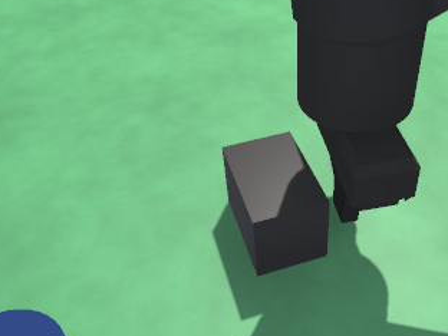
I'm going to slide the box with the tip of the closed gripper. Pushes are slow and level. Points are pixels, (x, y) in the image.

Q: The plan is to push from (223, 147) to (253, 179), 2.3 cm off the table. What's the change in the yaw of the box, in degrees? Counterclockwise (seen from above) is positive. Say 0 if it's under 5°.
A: 0
